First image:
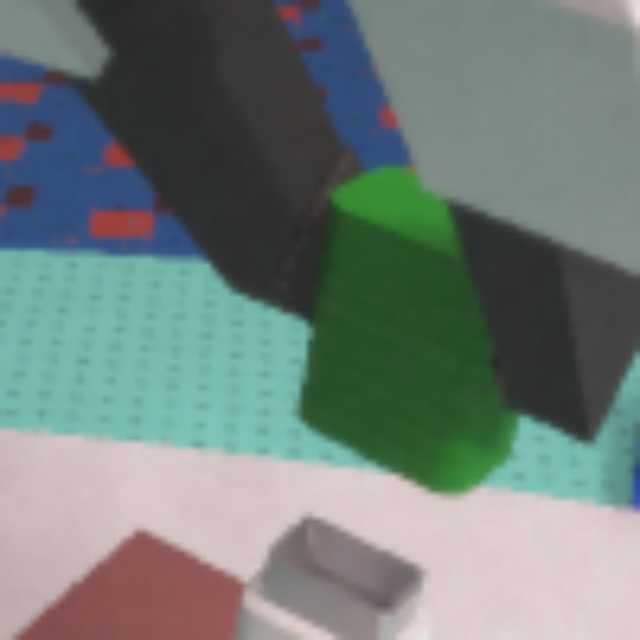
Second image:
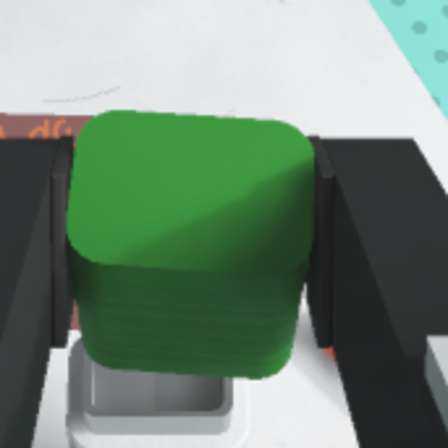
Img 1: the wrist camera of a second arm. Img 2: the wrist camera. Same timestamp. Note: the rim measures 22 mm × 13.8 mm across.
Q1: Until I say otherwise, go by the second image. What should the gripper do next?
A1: Roll the held box lid 4° anticlockwise, as seen from its back end. Shift the held box lid 4.4 mm to the left. Then slide it straight on.
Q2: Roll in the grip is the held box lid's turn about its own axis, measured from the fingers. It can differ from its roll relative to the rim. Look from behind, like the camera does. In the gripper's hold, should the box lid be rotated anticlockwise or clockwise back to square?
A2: It should be rotated anticlockwise by 4 degrees.
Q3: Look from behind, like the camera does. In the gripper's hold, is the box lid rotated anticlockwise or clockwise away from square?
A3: It's rotated clockwise by 4 degrees.
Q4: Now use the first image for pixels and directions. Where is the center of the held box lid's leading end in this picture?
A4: (403, 433)
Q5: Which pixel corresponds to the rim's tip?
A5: (347, 563)
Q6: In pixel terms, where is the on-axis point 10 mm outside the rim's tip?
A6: (358, 511)
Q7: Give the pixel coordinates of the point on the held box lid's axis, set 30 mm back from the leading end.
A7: (444, 242)
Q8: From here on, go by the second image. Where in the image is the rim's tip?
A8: (157, 370)
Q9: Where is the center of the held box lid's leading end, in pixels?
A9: (189, 303)
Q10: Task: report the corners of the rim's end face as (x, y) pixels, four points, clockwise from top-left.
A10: (84, 325), (231, 325), (233, 416), (81, 416)
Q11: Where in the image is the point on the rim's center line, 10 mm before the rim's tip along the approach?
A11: (157, 345)
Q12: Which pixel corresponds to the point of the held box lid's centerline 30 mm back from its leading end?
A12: (191, 203)
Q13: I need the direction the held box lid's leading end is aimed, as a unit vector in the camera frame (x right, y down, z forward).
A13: [0.00, 0.58, 0.82]
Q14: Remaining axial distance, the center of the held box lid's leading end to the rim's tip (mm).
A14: 26.4 mm
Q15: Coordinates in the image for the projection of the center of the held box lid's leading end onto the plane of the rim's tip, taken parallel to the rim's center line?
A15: (187, 372)
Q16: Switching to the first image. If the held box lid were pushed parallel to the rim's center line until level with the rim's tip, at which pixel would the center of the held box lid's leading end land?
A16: (371, 577)
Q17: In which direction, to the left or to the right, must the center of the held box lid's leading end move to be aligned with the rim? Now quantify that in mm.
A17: left, 4.0 mm
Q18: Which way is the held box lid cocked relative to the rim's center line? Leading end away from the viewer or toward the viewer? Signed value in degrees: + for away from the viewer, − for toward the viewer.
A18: 0
